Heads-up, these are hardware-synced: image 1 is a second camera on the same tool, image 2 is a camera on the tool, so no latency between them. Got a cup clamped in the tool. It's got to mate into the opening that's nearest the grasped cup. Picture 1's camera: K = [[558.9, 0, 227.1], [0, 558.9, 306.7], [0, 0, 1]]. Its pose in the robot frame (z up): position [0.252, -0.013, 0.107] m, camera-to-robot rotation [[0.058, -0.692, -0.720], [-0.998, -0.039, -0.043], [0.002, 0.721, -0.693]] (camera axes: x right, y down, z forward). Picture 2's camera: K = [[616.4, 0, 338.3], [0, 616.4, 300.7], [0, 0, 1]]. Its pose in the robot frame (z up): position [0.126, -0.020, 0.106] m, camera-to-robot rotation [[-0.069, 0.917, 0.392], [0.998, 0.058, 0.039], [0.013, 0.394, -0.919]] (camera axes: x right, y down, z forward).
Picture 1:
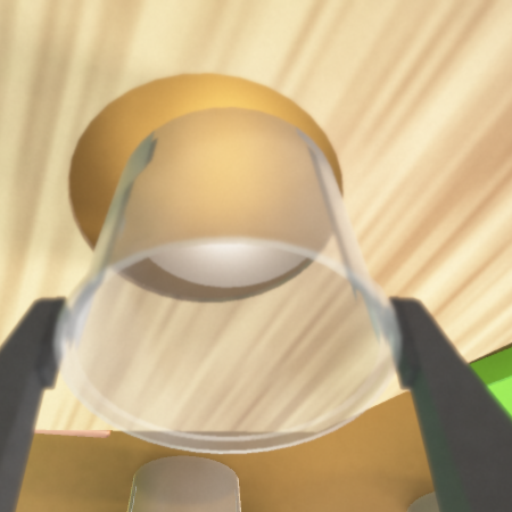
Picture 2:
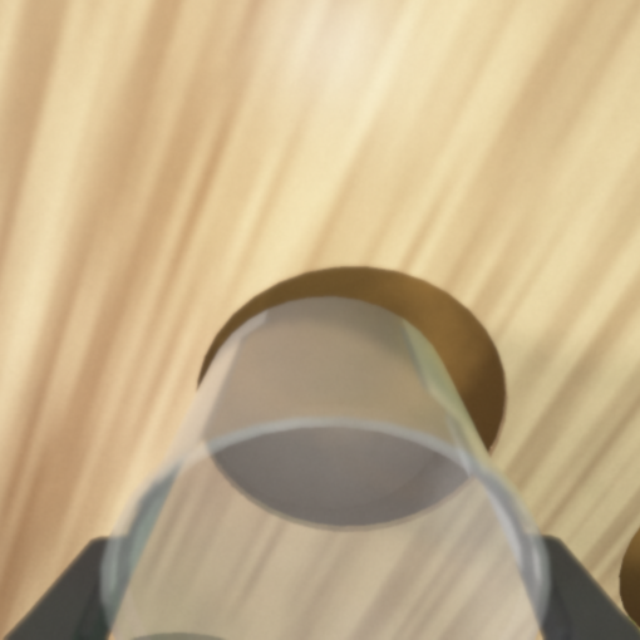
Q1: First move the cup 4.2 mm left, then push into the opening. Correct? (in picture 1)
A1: Yes. It's already straight, so go ahead.
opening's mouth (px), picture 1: [206, 207]
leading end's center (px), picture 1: [227, 209]
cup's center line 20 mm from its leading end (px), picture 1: [227, 279]
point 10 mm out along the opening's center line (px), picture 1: [204, 240]
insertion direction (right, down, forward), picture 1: [0.00, -0.72, 0.69]
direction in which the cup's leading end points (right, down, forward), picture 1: [0.00, -0.72, 0.69]
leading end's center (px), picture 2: [327, 411]
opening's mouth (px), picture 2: [351, 412]
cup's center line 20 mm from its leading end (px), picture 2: [327, 489]
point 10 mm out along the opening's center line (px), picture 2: [354, 447]
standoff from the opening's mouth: 0.2 mm
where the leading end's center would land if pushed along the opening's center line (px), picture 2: [327, 410]
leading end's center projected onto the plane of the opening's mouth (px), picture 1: [227, 209]
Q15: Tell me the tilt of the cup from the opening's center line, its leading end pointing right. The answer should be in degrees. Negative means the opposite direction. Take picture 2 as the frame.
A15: 0
